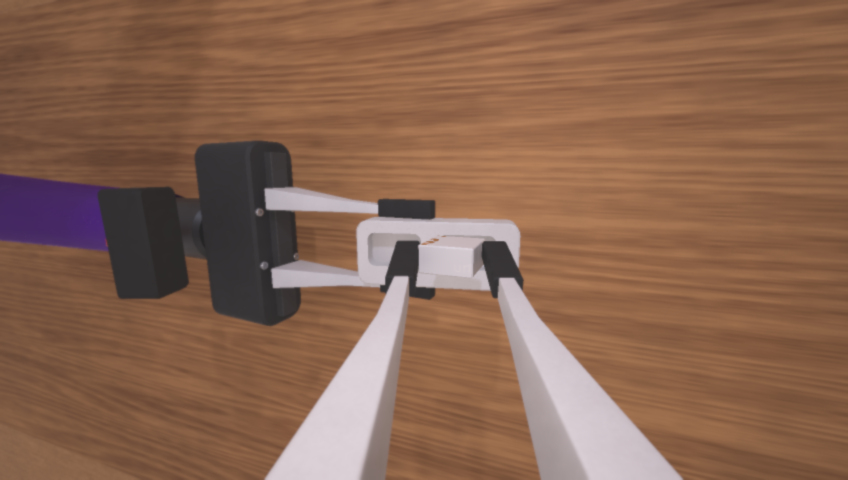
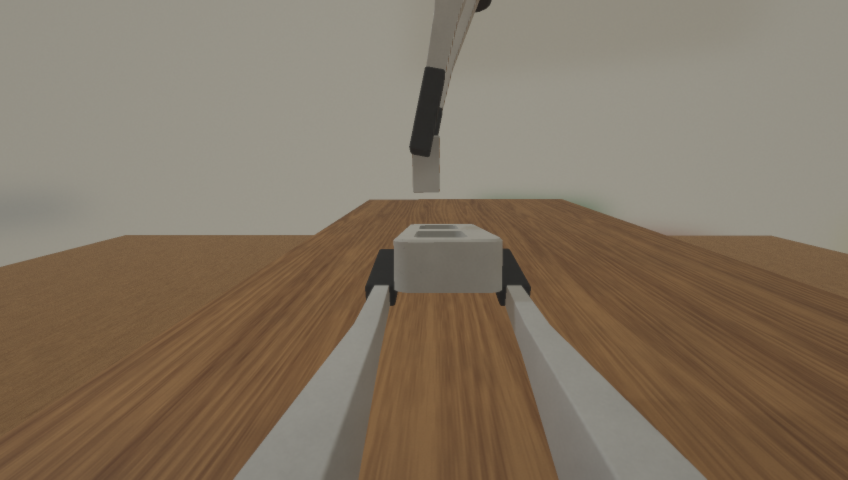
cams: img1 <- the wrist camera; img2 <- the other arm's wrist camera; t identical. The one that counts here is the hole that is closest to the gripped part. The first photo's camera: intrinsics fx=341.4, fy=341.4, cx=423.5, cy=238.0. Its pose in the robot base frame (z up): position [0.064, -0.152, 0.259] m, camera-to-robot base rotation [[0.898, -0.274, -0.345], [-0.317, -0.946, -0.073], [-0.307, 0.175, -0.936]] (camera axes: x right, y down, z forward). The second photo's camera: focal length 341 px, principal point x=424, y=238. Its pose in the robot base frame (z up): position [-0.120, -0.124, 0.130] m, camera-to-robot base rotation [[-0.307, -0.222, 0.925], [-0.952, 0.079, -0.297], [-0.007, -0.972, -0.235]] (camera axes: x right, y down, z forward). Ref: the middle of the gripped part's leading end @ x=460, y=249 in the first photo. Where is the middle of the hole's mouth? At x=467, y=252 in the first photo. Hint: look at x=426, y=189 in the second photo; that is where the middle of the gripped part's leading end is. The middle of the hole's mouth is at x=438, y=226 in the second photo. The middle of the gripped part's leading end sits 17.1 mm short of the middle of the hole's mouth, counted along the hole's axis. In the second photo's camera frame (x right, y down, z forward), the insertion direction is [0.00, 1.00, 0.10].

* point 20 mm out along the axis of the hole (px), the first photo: x=464, y=262
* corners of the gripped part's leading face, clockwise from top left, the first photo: x=437, y=236, x=484, y=239, x=483, y=263, x=437, y=259
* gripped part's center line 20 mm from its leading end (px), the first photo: x=446, y=259
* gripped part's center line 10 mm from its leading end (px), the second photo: x=426, y=166
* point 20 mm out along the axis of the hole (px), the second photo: x=438, y=182
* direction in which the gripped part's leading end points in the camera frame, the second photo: [0.01, 0.96, 0.29]
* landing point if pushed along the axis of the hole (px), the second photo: x=426, y=227
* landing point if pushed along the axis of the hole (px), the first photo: x=462, y=242
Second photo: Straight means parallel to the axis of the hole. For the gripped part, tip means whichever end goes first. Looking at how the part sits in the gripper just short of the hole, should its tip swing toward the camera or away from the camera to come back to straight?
Its tip should swing 11° toward the camera.
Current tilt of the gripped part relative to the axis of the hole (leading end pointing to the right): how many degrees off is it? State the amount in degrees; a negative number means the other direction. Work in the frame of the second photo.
0
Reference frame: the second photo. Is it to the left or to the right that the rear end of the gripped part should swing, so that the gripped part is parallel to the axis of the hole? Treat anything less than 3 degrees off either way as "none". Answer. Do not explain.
none
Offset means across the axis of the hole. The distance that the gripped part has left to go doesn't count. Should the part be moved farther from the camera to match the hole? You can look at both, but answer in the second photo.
Yes
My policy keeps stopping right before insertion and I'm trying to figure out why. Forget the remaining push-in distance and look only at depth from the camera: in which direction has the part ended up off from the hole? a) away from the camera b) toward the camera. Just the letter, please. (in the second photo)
b
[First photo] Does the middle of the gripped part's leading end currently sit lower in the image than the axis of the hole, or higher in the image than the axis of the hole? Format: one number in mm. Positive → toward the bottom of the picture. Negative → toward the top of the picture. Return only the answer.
-5.2
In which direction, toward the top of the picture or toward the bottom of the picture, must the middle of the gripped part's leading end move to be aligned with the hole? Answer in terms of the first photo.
down
